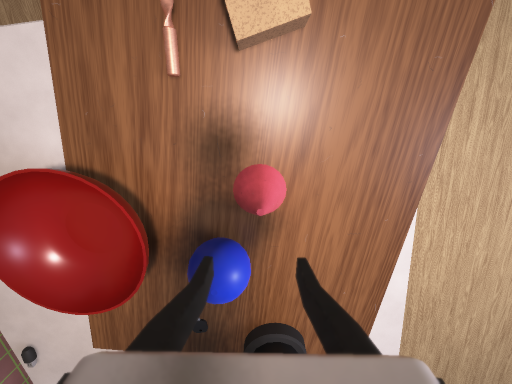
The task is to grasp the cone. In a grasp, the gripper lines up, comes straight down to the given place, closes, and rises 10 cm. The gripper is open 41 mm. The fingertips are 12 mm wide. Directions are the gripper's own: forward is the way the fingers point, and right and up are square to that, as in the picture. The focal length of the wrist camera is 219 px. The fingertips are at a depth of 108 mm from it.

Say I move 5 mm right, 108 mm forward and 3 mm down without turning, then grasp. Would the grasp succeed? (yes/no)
yes

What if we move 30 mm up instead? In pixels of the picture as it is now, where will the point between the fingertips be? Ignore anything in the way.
[255, 212]

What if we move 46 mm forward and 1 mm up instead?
[255, 224]

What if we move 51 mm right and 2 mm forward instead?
[356, 266]

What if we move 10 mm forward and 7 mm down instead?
[255, 266]
